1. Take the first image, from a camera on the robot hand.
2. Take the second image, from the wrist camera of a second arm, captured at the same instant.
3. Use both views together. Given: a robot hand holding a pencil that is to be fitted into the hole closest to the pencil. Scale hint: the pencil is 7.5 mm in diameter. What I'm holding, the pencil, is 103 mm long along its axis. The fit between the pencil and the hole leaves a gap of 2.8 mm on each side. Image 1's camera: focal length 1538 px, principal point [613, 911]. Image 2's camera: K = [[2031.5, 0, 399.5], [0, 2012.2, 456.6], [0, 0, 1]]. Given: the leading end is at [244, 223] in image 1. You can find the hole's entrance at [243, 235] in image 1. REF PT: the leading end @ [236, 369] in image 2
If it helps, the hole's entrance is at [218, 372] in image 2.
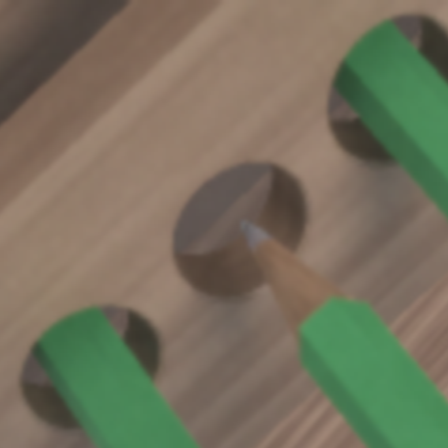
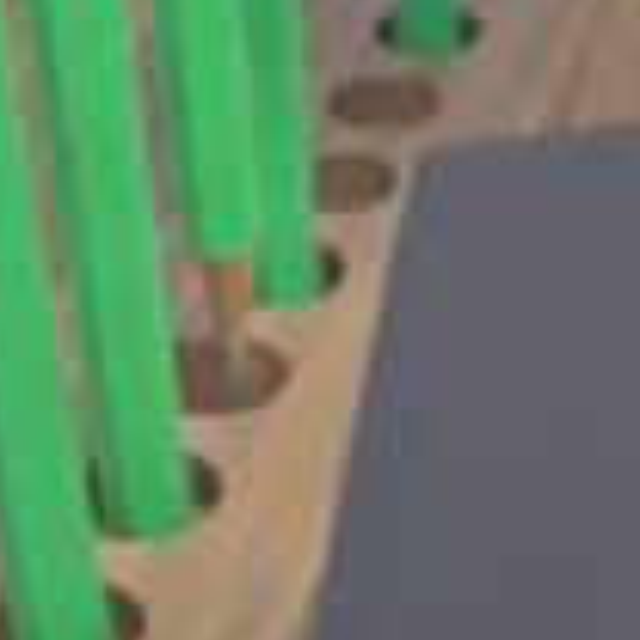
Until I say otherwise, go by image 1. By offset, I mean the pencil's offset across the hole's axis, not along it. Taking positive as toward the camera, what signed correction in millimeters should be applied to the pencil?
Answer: -2 mm
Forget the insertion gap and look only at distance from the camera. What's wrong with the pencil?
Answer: Too close to the camera.
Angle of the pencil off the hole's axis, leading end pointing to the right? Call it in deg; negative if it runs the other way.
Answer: 0
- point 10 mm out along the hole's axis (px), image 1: [299, 307]
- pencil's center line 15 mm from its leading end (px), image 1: [333, 333]
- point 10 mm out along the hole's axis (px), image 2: [208, 285]
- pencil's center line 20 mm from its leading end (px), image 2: [216, 187]
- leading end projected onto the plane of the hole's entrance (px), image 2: [237, 381]
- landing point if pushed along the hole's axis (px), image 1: [236, 213]
